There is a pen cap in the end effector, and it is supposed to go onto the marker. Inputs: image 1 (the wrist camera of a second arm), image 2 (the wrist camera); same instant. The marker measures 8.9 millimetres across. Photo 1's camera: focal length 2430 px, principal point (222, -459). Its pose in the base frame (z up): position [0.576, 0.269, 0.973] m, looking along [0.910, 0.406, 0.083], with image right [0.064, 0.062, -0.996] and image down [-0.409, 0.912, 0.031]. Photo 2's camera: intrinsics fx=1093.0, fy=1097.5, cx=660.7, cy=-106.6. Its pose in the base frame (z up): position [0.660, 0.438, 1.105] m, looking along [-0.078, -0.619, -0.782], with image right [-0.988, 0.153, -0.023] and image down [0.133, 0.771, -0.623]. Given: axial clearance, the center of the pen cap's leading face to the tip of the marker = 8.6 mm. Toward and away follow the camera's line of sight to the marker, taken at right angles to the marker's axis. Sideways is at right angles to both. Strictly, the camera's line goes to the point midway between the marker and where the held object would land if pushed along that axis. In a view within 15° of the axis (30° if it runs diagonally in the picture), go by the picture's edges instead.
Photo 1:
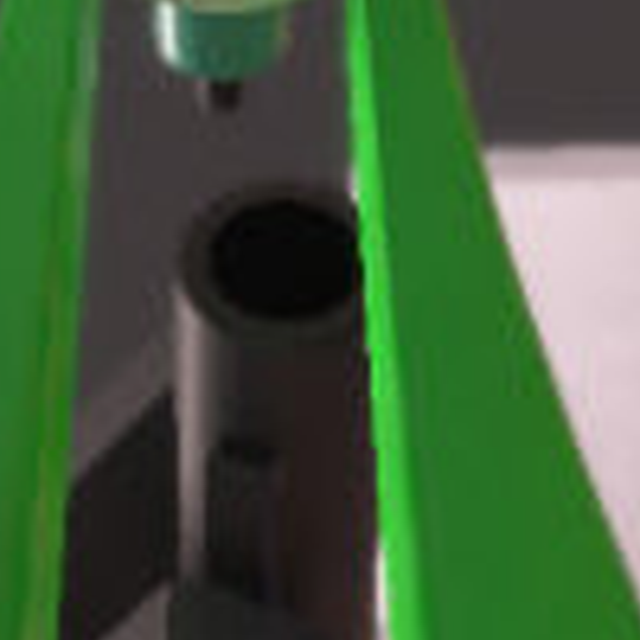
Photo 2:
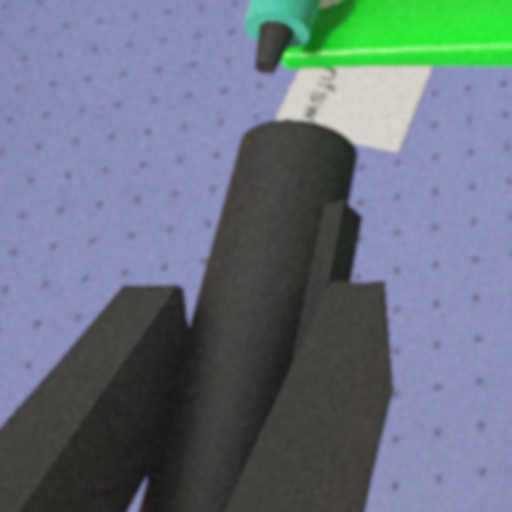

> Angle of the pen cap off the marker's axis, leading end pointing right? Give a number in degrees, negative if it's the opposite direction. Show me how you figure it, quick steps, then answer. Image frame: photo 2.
Leading end at (300, 147)
30 mm back along its center line: (239, 407)
If it were straight, that would be at (232, 408)
The difference has a component of 7.0 px right
At about 10.07 px/mm, that's 7.0 / 10.07 = 0.7 mm
Its tail end leans asin(0.7 / 30) = 1° that way, so its leading end points left
=> -1
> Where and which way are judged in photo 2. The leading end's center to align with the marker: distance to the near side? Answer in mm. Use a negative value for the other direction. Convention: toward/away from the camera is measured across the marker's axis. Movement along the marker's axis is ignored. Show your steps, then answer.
Photo 2: leading end at (300, 147), marker at (265, 68)
Photo 1: leading end at (286, 259), marker at (222, 97)
Let g be the gap along the axis, d the offset away from photo 2's camera, and s the offset to the right in photo 2
s ≈ 6.5 mm
In photo 2 it looks 8.2 mm out along the axis: 0.86 g + 0.52 d - 0.01 s = 8.2
In photo 1 it looks 4.0 mm across the axis (right is positive): 0.94 d + 0.35 s = 4.0
Solving: g = 8.5 mm, d = 1.8 mm
=> +1.8
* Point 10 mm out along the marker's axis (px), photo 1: (222, 206)
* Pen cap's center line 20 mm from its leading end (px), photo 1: (281, 464)
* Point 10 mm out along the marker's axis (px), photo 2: (243, 140)
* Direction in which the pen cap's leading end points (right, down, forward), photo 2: [-0.02, -0.73, 0.68]
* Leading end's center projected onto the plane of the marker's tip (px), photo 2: (316, 87)
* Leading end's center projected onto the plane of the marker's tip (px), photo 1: (288, 164)
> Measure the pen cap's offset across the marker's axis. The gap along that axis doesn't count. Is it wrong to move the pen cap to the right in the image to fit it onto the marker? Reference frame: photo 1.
Yes
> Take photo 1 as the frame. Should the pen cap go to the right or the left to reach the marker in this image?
The left
